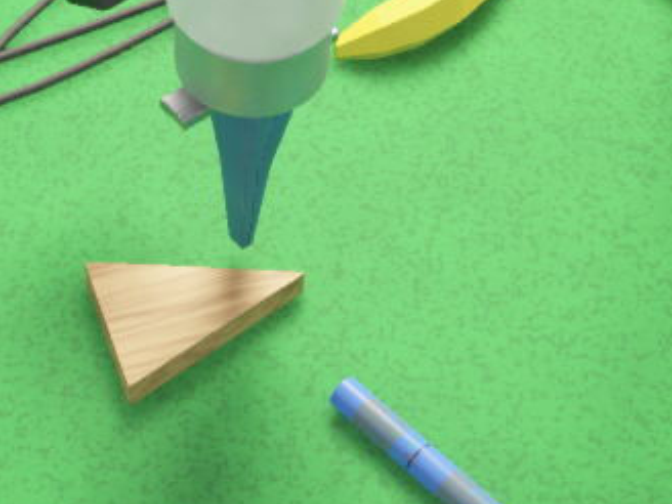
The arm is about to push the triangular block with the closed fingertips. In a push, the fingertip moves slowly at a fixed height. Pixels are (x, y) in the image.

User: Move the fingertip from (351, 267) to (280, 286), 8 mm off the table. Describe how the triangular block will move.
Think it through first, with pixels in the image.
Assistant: In the image, it goes mostly left.
The center of mass is at (173, 315).
The push's line passes through the center of mass.
Pushing left, through the center of mass, slides it with almost no turn.
Answer: It slides along with almost no turn.
